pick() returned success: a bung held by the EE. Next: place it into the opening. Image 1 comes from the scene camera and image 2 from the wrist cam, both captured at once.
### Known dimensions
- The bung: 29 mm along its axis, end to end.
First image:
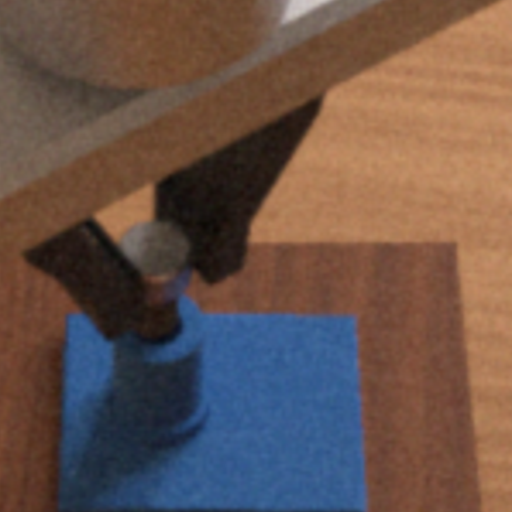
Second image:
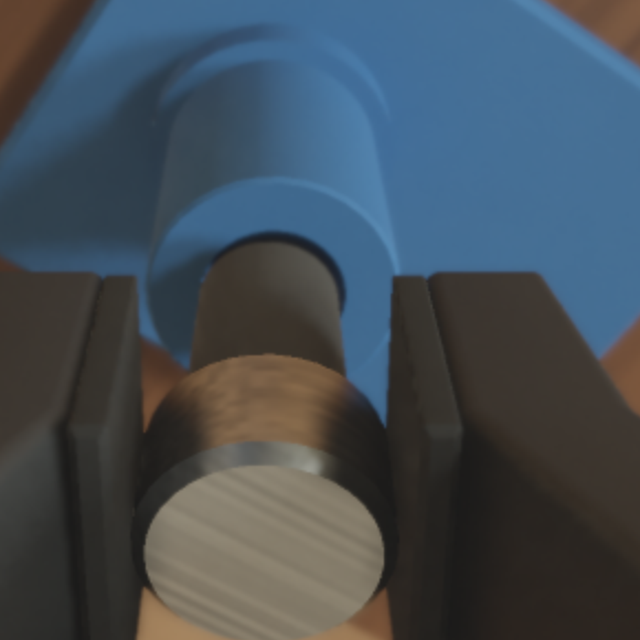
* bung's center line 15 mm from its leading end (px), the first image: (154, 281)
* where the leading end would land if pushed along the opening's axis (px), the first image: (153, 322)
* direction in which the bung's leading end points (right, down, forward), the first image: [0.08, 0.57, 0.82]

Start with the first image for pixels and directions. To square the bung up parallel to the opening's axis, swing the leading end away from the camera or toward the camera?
toward

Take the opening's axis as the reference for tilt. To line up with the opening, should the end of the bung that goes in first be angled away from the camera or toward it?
toward
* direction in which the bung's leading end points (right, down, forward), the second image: [0.01, -0.47, 0.88]
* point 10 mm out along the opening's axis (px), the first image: (156, 299)

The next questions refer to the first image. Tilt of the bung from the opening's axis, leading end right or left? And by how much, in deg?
1° left
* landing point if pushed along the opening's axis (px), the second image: (268, 286)
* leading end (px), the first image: (153, 316)

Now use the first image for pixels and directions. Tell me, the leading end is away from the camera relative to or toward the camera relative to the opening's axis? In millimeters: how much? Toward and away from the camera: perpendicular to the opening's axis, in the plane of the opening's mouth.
0.5 mm away
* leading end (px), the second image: (268, 301)
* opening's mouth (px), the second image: (273, 295)
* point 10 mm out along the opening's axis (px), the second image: (273, 361)
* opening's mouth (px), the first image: (157, 324)

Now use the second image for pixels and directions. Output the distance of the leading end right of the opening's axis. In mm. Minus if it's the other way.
-0.4

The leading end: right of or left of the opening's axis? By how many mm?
0.4 mm left
